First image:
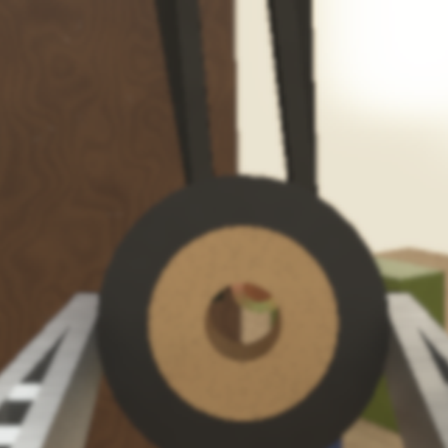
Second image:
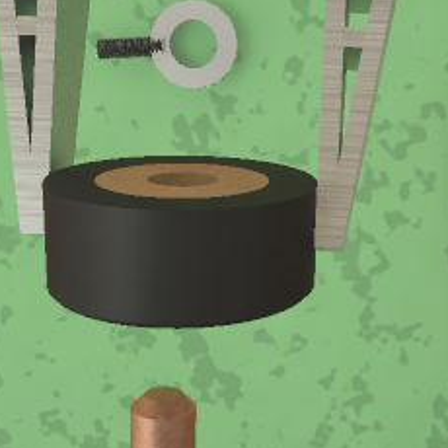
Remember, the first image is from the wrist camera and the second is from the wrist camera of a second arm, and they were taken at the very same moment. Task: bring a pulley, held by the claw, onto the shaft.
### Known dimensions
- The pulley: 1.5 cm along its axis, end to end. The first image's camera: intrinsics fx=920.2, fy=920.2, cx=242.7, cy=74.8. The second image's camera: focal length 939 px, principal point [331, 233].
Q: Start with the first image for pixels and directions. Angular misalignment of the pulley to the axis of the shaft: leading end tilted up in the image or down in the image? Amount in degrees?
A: 2 degrees down

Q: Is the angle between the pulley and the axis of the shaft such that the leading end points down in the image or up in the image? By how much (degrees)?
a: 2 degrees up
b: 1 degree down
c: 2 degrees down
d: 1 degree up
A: c

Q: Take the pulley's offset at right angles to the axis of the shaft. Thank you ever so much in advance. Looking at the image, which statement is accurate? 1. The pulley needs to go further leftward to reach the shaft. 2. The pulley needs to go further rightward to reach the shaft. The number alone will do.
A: 2

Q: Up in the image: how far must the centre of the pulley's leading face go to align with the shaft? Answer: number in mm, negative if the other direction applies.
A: 1.1

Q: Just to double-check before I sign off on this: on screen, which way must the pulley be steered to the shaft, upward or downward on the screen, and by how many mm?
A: Upward, 1.1 mm
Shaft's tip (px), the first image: [260, 284]
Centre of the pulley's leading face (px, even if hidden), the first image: [243, 307]
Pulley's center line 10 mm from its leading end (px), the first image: [243, 316]
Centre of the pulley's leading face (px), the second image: [183, 284]
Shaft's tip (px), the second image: [163, 393]
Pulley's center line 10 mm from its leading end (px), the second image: [183, 216]
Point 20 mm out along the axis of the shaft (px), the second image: [164, 260]
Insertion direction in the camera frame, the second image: [-0.04, 0.98, 0.22]
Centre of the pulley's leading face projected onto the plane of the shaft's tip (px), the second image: [182, 392]
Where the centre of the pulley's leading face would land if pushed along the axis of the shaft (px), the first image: [244, 291]
